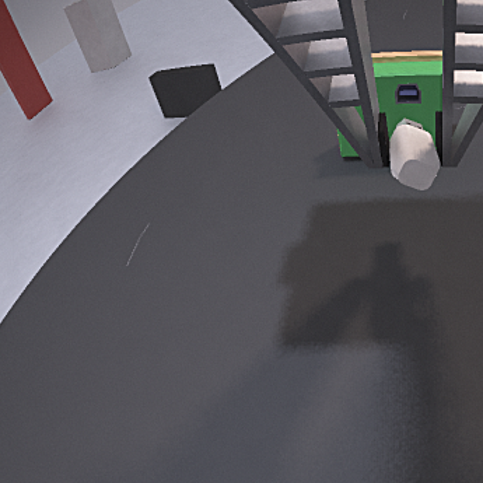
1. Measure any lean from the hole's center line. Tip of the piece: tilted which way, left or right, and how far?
4° to the left
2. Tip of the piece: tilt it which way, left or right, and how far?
4° to the right
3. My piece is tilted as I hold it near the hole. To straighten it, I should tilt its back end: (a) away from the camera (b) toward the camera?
a
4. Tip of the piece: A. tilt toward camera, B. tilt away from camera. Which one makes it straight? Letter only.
A
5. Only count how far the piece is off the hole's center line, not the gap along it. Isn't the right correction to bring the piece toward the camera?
No
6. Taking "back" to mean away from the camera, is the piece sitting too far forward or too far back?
too far forward
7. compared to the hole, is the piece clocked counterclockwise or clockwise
clockwise
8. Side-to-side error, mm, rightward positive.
1 mm
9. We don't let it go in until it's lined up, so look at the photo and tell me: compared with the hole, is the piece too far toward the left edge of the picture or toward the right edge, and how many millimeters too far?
Toward the right edge, 1 mm
